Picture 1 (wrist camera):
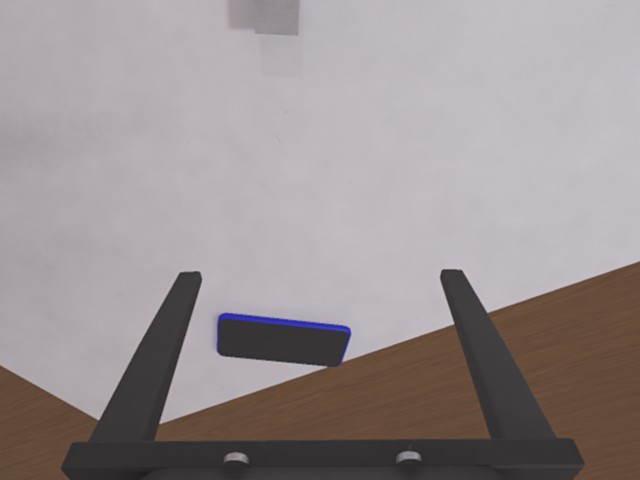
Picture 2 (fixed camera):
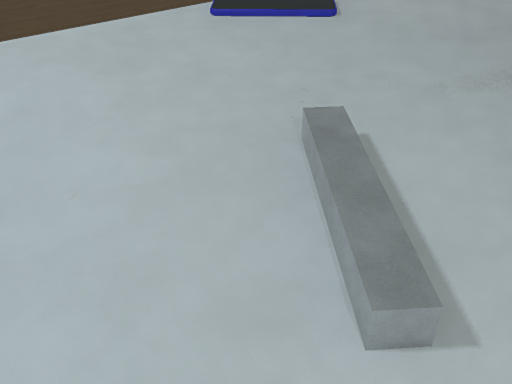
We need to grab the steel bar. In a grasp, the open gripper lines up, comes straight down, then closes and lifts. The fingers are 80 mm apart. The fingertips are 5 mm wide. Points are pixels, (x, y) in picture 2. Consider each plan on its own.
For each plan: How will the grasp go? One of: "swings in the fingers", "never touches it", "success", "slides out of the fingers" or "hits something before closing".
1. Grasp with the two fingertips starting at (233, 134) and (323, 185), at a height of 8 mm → hits something before closing
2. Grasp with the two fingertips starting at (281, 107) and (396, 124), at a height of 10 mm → never touches it
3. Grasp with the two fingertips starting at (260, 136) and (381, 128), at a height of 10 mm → swings in the fingers
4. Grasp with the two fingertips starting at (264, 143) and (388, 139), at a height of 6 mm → swings in the fingers
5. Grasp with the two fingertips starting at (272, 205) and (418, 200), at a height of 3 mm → success
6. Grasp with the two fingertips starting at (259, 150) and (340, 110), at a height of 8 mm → slides out of the fingers
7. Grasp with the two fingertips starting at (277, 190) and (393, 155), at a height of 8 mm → swings in the fingers
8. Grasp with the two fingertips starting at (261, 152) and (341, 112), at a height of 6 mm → slides out of the fingers
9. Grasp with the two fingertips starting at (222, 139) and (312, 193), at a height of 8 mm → hits something before closing
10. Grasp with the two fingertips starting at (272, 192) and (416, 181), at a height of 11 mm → success
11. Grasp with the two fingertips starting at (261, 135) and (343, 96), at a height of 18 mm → slides out of the fingers
